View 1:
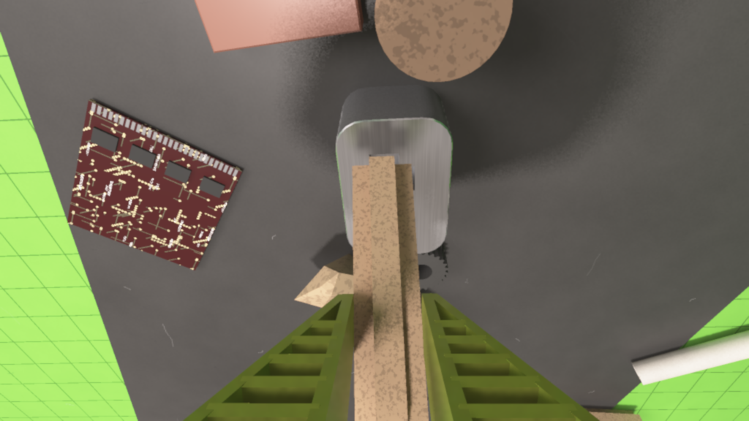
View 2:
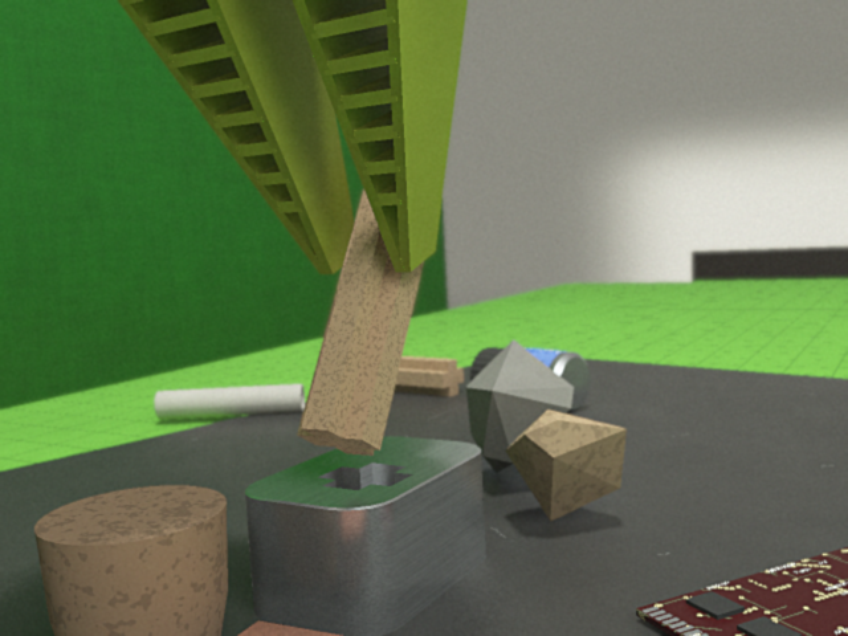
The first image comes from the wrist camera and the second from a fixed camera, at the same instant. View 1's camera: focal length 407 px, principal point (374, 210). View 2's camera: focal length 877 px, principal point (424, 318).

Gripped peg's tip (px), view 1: (381, 170)
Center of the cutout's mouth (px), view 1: (385, 179)
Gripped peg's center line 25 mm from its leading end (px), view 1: (384, 250)
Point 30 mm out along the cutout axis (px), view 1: (385, 239)
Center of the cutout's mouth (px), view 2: (365, 476)
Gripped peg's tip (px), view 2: (337, 442)
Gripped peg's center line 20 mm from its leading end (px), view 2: (359, 356)
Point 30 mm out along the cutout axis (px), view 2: (357, 344)
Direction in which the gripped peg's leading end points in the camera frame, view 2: [-0.21, 0.91, -0.37]
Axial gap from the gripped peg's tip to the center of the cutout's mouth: 10.3 mm
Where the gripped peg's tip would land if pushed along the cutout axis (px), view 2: (341, 489)
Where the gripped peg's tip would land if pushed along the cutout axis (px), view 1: (381, 153)
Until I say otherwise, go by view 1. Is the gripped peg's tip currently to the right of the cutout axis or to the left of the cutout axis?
Left
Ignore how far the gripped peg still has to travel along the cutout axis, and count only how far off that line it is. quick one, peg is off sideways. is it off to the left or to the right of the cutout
to the left
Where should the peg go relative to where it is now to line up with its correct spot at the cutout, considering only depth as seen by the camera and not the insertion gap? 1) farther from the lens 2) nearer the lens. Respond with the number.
1
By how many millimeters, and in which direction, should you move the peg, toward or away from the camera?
10.2 mm away from the camera
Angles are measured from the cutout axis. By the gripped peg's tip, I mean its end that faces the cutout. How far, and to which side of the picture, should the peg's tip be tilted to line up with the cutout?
2° to the right
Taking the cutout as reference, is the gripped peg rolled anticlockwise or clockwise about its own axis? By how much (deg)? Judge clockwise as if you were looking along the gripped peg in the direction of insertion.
Clockwise, 2 deg
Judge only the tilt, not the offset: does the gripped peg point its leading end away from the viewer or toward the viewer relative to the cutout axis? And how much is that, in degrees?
Toward, 32 deg
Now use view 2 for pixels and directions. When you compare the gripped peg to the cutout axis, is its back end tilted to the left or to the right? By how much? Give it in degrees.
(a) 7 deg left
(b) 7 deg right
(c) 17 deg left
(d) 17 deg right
d
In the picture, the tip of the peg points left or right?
left
